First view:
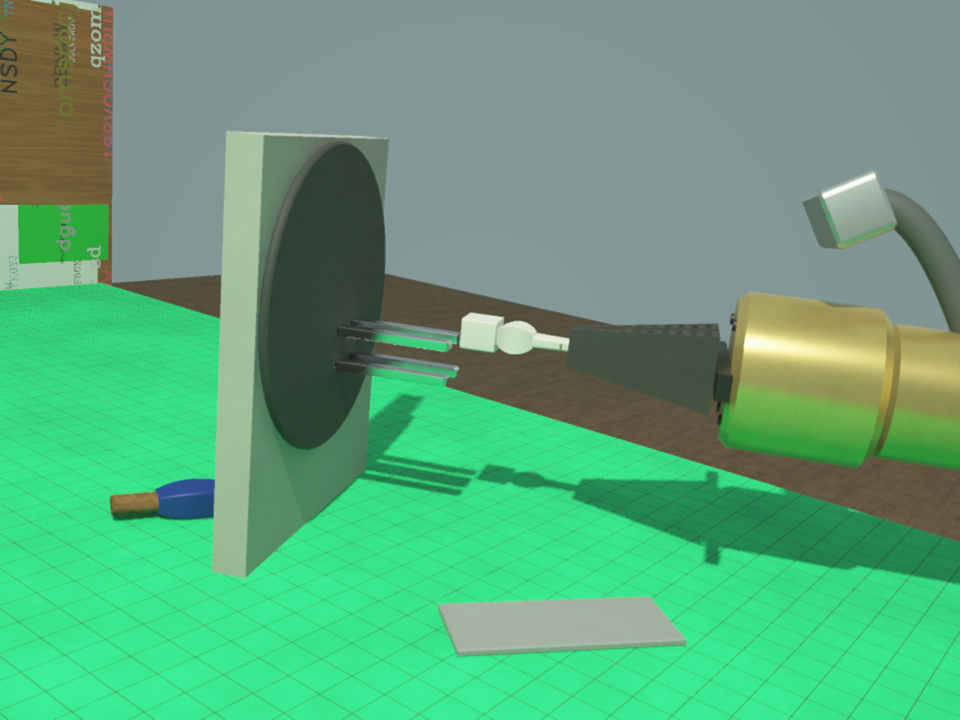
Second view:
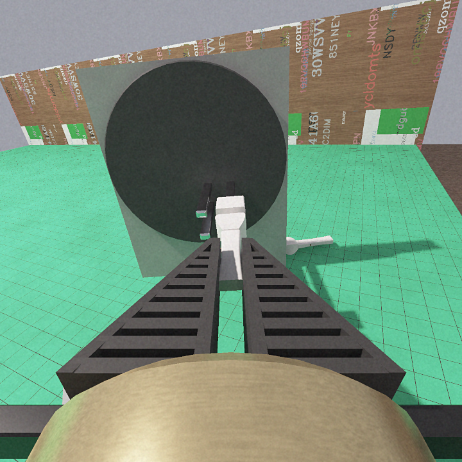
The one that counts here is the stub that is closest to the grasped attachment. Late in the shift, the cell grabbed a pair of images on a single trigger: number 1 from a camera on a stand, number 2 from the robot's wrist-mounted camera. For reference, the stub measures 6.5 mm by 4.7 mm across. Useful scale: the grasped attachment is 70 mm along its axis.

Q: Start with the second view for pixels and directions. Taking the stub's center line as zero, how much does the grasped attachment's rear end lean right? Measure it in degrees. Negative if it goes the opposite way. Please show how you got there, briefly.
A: Leading end at (231, 207)
50 mm back along its center line: (231, 254)
If it were straight, that would be at (231, 254)
The difference has a component of 0.4 px left
At about 2.29 px/mm, that's 0.4 / 2.29 = 0.2 mm
Its rear end leans asin(0.2 / 50) = 0° that way
Final answer: 0
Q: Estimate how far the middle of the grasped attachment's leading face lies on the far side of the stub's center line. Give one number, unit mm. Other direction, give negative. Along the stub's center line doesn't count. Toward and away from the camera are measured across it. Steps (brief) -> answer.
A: The second view: leading end at (231, 207), stub at (230, 212)
The first view: leading end at (465, 330), stub at (460, 338)
Let g be the gap along the axis, d the offset away from the second view's camera, and s the offset to the right in the second view
s ≈ 0.6 mm
In the second view it looks -3.1 mm out along the axis: 0.43 g + 0.9 d = -3.1
In the first view it looks 1.4 mm out along the axis: 0.97 g + 0.03 d + 0.23 s = 1.4
Solving: g = 1.4 mm, d = -4.1 mm
Final answer: -4.1
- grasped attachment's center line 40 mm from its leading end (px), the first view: (549, 342)
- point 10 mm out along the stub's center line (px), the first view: (481, 341)
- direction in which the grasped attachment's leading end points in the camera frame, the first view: [-0.97, -0.15, 0.21]
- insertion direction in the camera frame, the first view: [-0.97, -0.14, 0.21]
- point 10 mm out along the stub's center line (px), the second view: (230, 219)
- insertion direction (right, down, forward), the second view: [0.00, -0.49, 0.87]
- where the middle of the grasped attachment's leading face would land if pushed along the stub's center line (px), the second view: (231, 206)
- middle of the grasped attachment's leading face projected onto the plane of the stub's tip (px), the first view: (462, 329)
